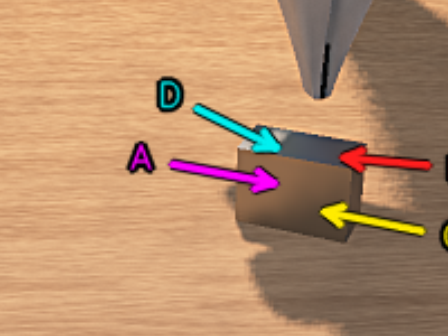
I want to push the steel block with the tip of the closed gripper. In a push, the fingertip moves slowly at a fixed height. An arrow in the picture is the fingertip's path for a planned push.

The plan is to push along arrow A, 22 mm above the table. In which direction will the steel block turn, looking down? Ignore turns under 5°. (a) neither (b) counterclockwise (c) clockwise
b
